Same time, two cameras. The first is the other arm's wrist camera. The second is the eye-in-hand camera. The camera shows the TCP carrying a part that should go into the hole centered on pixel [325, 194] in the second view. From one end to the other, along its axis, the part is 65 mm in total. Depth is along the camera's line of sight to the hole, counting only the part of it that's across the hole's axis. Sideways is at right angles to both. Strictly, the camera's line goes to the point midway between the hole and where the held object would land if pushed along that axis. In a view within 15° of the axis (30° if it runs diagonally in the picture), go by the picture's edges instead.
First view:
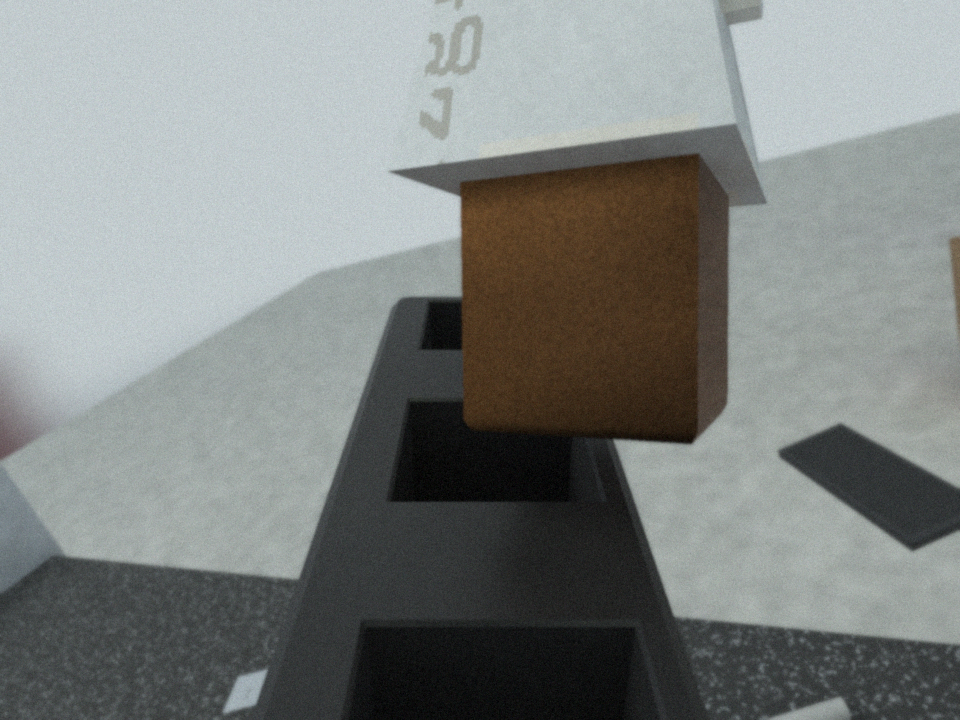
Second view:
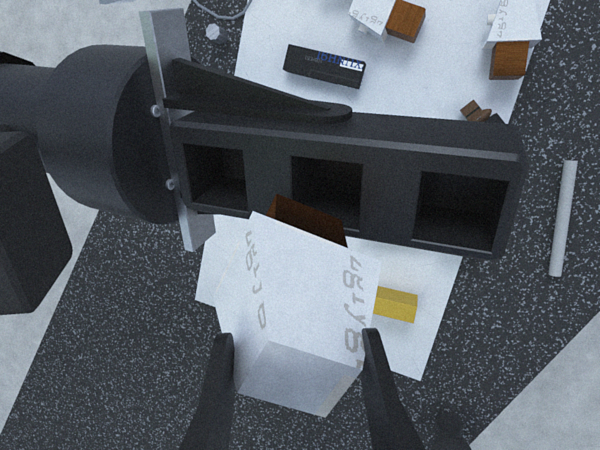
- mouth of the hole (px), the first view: [494, 442]
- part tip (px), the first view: [605, 421]
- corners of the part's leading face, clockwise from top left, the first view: [471, 430], [547, 405], [721, 413], [691, 444]
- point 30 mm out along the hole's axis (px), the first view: [496, 225]
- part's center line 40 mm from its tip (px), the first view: [603, 78]
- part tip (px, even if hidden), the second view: [294, 233]
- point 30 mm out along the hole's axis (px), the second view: [294, 237]
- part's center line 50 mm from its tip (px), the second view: [297, 333]
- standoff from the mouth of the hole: 9 mm
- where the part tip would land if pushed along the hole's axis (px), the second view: [302, 222]
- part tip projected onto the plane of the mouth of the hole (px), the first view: [599, 480]

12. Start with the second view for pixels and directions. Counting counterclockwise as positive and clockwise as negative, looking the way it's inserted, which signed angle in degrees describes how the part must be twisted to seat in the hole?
26°

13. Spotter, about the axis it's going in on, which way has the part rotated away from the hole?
Clockwise

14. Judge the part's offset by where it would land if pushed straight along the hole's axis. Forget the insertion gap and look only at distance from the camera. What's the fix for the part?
Move it toward the camera.

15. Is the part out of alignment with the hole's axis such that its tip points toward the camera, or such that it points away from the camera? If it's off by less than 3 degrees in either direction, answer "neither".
away

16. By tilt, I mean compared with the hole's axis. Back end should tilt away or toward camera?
away

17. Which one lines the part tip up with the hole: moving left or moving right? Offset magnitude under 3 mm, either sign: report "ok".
ok

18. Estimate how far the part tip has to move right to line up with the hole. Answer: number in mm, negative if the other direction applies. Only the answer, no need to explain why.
1

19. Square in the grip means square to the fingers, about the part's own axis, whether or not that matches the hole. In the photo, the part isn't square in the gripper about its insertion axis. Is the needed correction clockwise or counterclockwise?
Counterclockwise

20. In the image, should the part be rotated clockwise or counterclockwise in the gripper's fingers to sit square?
counterclockwise

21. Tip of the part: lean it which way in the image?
Right

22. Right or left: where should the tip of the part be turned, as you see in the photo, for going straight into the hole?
right

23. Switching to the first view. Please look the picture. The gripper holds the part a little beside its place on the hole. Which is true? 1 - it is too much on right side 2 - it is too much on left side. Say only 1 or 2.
1

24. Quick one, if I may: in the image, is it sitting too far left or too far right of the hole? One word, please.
right
